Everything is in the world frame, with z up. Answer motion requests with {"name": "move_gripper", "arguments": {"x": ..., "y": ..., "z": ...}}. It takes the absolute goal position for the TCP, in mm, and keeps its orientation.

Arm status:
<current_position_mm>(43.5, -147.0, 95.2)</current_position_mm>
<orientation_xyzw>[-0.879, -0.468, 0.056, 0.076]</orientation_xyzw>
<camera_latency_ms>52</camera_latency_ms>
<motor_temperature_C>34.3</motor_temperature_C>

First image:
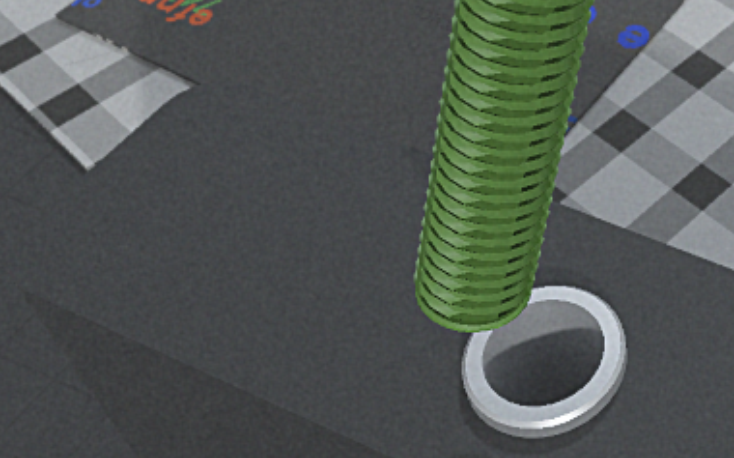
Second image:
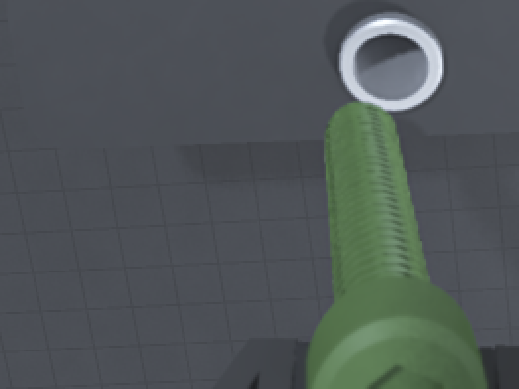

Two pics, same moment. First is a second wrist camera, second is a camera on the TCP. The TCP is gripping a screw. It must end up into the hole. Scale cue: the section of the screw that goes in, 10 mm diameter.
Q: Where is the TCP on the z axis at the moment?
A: 95.2 mm
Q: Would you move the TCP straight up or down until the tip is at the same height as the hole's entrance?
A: {"name": "move_gripper", "arguments": {"x": 43.5, "y": -147.0, "z": 84.2}}
